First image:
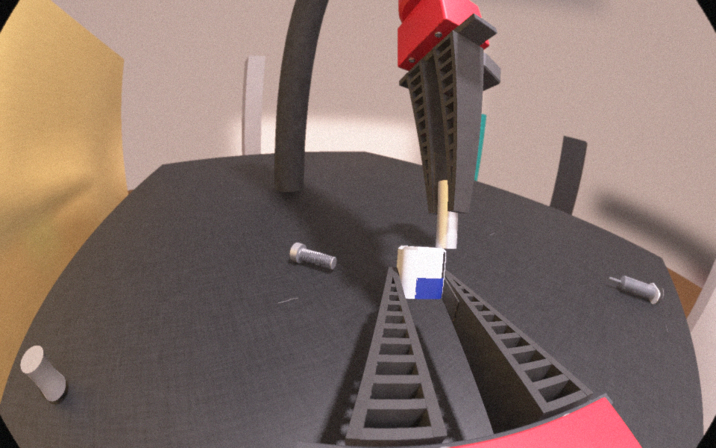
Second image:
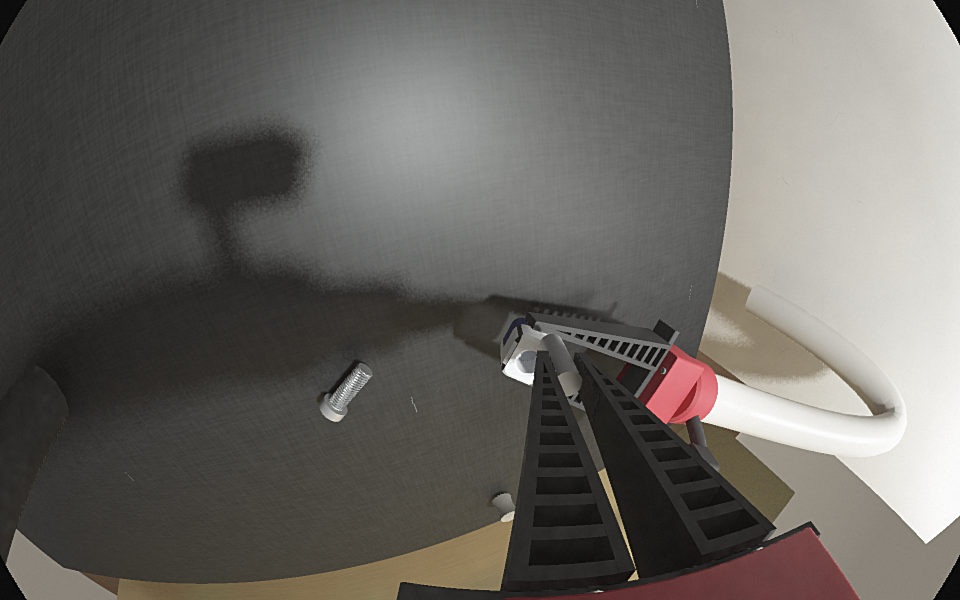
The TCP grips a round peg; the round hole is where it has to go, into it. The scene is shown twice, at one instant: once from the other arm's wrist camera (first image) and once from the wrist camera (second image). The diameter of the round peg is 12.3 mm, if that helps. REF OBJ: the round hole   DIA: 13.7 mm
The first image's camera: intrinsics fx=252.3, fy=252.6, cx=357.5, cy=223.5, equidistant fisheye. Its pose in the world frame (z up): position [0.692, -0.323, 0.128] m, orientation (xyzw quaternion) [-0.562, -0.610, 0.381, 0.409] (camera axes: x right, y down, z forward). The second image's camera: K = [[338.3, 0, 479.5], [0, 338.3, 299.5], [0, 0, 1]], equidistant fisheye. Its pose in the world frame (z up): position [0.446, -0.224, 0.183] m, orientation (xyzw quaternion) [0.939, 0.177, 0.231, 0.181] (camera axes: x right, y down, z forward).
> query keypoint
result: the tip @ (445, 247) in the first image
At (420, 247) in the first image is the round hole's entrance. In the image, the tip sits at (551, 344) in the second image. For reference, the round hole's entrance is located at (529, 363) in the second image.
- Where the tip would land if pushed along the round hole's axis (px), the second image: (550, 344)
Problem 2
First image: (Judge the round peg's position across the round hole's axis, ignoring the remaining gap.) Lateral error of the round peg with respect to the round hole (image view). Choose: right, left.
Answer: Right
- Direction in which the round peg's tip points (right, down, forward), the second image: [0.00, -0.31, 0.95]
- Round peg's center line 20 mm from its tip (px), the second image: (559, 363)
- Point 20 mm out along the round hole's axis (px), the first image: (422, 213)
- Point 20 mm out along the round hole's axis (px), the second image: (533, 382)
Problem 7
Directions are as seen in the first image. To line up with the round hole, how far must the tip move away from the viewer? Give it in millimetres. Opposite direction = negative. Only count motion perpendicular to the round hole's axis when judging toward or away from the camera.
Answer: 0.7
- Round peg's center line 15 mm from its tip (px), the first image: (447, 221)
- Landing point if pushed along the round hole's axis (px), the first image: (445, 248)
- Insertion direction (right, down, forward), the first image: [-0.07, 1.00, -0.07]
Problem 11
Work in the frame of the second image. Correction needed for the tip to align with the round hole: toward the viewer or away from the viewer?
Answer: Away
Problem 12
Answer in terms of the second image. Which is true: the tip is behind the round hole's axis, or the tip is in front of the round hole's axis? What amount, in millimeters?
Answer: 6.7 mm in front
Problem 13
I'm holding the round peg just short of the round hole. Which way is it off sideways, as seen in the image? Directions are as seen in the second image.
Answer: Right.
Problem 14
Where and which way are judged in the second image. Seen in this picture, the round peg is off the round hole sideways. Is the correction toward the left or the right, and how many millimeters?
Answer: Toward the left, 13.5 mm
